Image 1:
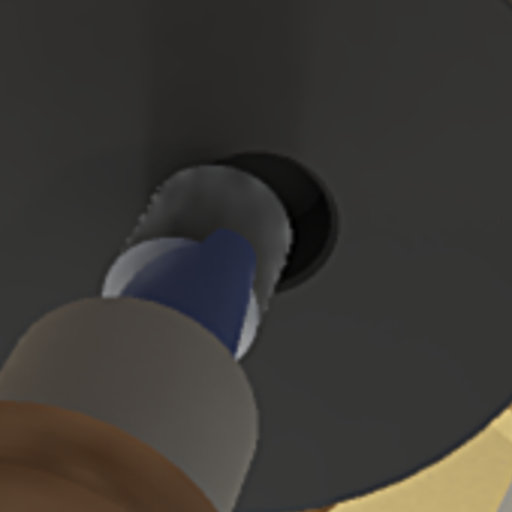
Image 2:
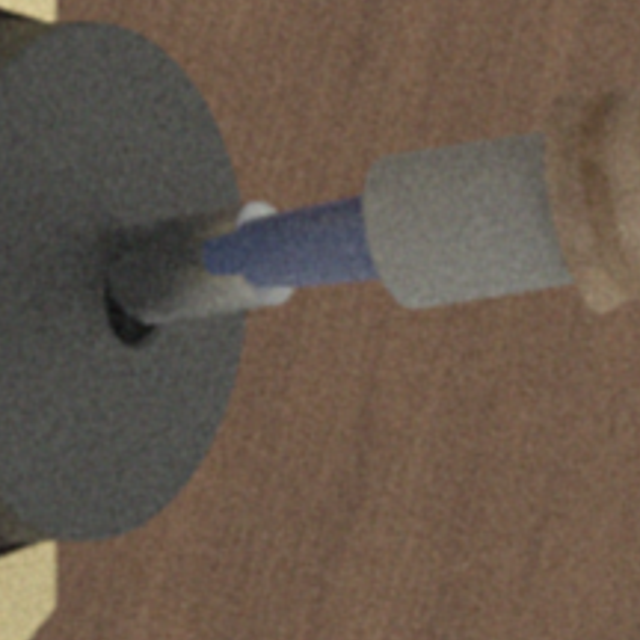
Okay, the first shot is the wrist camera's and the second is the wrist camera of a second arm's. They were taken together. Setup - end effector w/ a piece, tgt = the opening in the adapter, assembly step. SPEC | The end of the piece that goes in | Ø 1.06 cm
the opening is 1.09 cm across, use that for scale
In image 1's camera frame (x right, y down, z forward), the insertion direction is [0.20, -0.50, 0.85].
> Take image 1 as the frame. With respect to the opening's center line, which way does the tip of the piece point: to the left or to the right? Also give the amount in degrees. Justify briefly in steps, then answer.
Tip at [218, 229]
30 mm back along its center line: [115, 437]
If it were straight, that would be at [205, 460]
The difference has a component of 91.4 px to the left
At about 16.86 px/mm, that's 91.4 / 16.86 = 5.4 mm
Its rear end leans asin(5.4 / 30) = 10° that way, so its tip points to the right
Final answer: Right, 10 degrees
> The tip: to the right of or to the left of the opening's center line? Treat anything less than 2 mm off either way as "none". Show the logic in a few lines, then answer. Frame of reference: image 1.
Tip at [218, 229], opening at [255, 225]
Gap along the axis ≈ 1.1 mm
Pushed straight in, it lands at [218, 222]
Its miss has a component of 36.6 px to the left
Scale that way ≈ 13.9 px/mm
Offset = 36.6 / 13.9 = 2.6 mm
Final answer: Left
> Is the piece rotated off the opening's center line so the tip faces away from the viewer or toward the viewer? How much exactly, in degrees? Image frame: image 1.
Away, 2 degrees
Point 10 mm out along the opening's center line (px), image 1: [253, 292]
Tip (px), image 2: [141, 273]
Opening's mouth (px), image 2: [138, 293]
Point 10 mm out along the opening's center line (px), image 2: [241, 293]
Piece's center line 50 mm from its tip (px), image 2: [627, 196]
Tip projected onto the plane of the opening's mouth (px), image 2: [129, 273]
